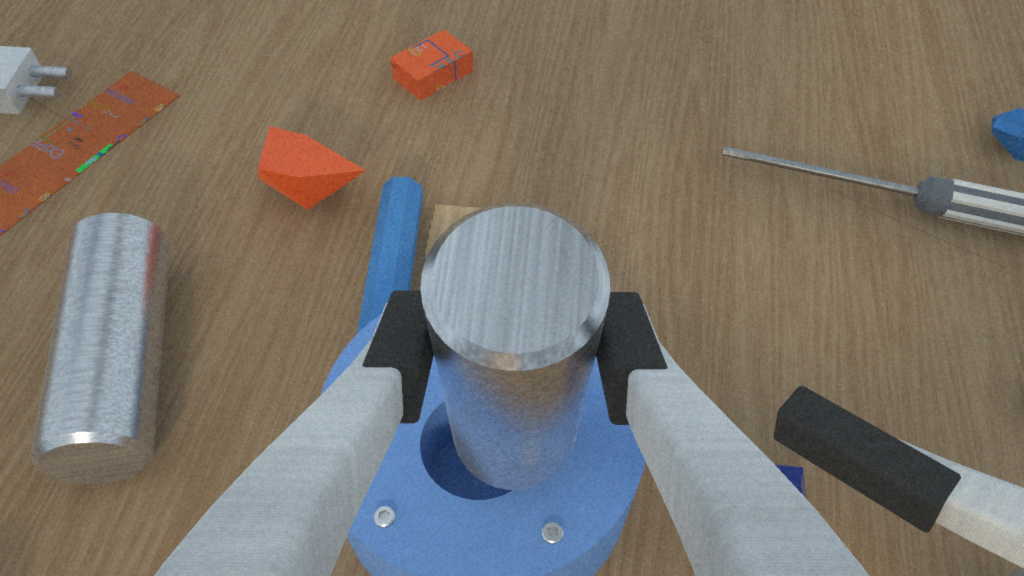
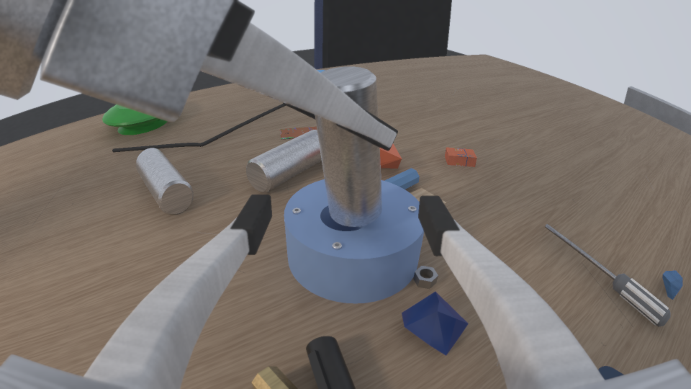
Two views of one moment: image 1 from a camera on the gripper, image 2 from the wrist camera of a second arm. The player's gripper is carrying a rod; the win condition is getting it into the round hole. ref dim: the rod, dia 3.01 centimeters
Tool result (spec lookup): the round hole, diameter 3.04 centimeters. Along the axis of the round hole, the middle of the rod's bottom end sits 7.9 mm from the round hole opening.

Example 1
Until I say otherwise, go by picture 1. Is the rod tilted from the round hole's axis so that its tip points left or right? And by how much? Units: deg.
1° right
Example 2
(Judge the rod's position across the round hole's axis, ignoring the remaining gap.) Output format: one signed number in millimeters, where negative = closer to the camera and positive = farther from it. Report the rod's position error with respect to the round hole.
-0.7
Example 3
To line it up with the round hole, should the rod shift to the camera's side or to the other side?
the other side
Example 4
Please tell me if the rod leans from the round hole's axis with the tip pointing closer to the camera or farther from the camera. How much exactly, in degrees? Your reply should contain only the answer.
8° farther
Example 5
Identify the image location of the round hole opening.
(479,442)
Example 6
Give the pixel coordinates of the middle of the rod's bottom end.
(514,430)
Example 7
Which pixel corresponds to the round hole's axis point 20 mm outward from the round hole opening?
(477,405)
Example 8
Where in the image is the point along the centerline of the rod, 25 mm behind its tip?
(514,396)
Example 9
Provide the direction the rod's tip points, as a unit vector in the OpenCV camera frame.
[0.00, 0.45, 0.89]
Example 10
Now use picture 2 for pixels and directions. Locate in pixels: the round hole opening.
(345,215)
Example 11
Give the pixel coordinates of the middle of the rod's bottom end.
(355,211)
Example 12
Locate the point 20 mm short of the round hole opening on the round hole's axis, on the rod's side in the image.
(346,186)
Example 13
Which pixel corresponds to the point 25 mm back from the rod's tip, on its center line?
(352,175)
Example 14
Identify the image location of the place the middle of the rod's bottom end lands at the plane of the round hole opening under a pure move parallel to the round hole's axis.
(355,222)
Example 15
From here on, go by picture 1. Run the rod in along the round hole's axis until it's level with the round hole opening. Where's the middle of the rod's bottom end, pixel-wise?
(514,444)
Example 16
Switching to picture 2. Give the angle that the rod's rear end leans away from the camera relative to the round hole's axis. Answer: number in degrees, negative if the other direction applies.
-6
